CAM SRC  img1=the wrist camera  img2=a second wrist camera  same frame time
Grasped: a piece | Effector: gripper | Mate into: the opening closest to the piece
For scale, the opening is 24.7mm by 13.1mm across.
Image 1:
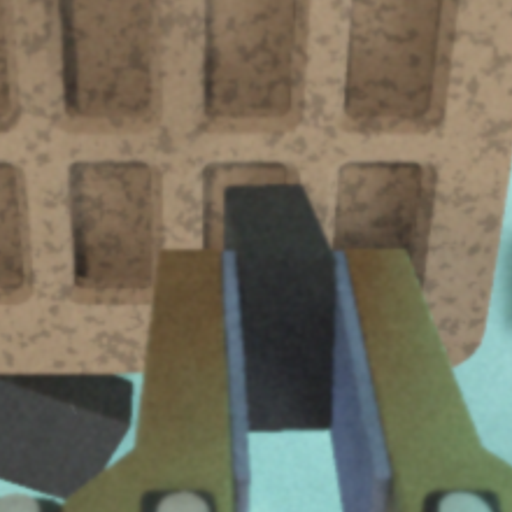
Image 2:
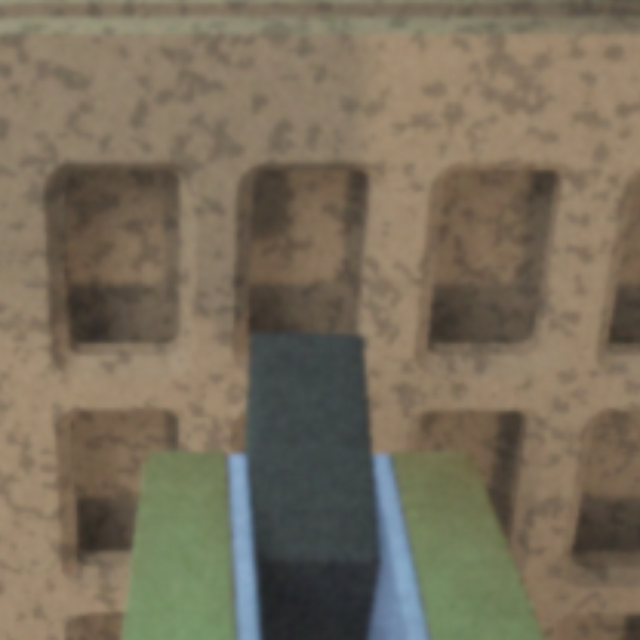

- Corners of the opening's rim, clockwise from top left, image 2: (253, 177), (374, 177), (360, 365), (248, 365)
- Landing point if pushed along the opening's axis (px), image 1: (256, 200)
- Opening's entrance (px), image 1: (243, 234)
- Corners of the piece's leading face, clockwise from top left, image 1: (226, 186), (301, 185), (298, 331), (225, 332)
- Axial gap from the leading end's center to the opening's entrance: 15 mm
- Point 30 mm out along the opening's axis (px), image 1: (255, 369)
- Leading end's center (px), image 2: (300, 402)
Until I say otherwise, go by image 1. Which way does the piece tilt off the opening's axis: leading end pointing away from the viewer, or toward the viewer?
Away
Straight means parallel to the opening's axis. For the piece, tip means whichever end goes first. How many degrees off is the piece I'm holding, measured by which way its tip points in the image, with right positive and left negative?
-4°
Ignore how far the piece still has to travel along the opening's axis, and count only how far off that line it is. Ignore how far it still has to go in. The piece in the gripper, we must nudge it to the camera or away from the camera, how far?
Away from the camera, 6 mm.
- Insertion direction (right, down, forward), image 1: [0.00, -0.45, 0.89]
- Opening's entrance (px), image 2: (308, 274)
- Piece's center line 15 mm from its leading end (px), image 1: (276, 305)
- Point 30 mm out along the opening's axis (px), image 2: (335, 443)
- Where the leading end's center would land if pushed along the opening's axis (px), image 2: (290, 323)
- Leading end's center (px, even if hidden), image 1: (263, 260)
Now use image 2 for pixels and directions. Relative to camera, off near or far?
Far
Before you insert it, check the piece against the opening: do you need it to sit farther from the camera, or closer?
Closer
